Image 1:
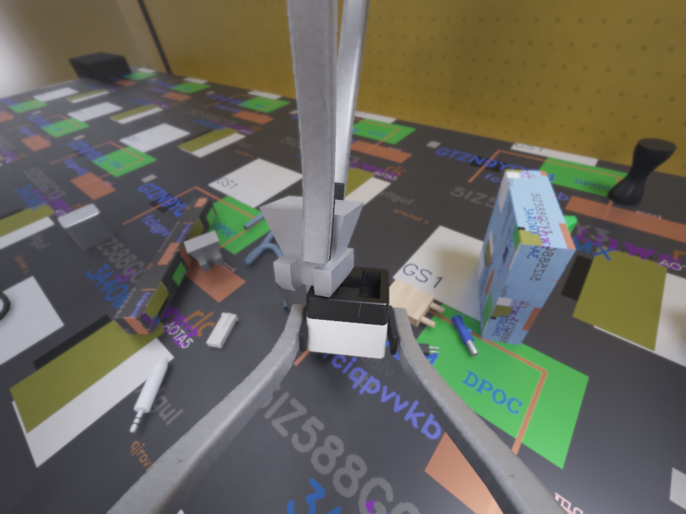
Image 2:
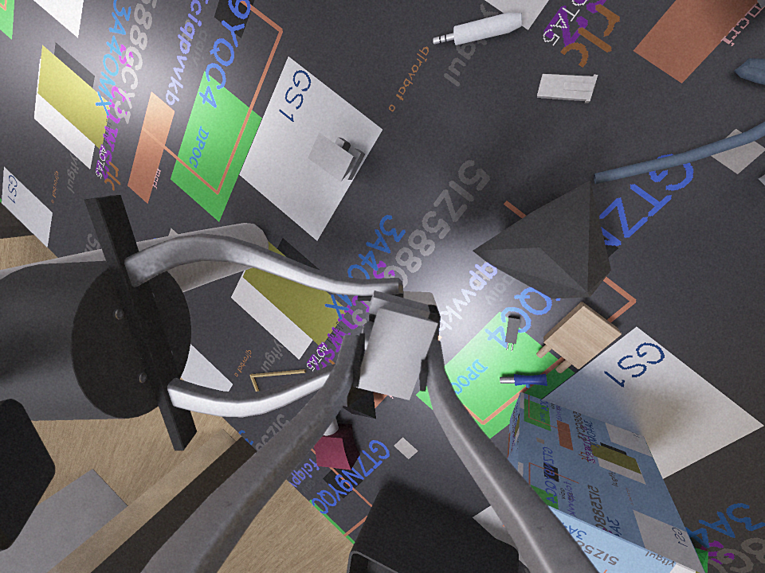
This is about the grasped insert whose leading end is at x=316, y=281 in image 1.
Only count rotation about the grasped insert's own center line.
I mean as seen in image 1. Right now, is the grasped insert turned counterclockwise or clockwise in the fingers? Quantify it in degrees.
Clockwise, 13.5°
